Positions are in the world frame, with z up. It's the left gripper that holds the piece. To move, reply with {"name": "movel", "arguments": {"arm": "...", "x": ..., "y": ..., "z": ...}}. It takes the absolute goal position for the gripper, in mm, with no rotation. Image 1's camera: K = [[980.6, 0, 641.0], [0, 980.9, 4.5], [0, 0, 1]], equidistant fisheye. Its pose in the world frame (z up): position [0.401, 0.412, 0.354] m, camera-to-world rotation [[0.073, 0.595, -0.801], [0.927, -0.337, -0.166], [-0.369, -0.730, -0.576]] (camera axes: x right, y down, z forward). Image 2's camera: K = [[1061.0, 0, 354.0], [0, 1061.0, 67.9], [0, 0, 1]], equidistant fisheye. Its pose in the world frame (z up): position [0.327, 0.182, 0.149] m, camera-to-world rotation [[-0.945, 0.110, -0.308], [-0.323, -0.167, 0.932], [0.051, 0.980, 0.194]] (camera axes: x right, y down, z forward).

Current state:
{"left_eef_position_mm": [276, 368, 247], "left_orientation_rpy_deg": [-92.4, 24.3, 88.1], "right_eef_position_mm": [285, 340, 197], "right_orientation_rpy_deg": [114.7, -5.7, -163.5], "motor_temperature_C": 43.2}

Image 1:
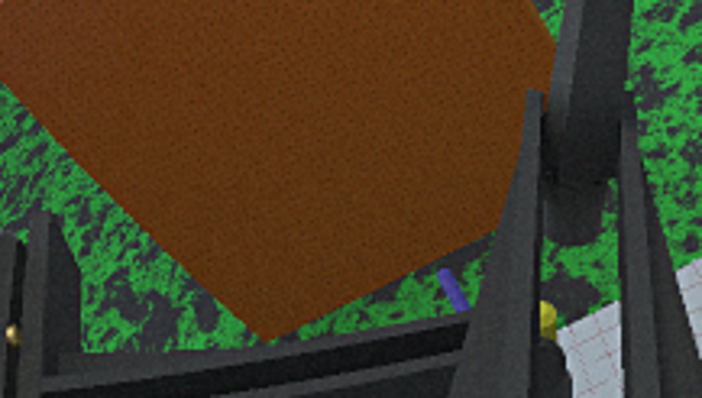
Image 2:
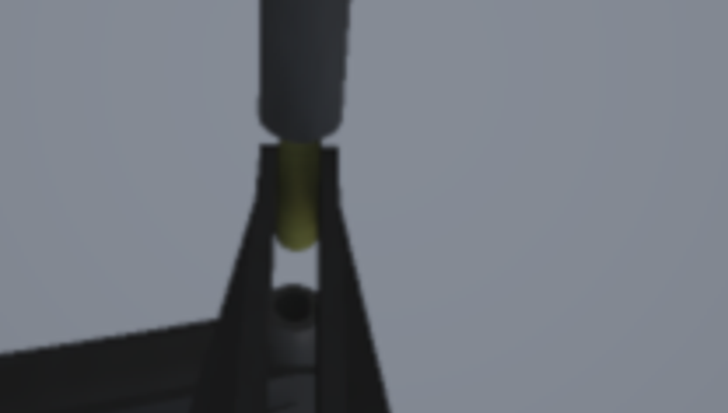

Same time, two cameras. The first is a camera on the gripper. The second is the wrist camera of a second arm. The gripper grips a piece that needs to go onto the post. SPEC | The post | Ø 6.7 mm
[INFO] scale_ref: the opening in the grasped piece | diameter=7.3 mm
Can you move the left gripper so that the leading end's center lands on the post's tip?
{"name": "movel", "arguments": {"arm": "left", "x": 279, "y": 353, "z": 229}}
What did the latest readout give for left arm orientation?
[-92.4, 24.3, 88.1]
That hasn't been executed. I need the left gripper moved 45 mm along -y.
{"name": "movel", "arguments": {"arm": "left", "x": 276, "y": 323, "z": 247}}
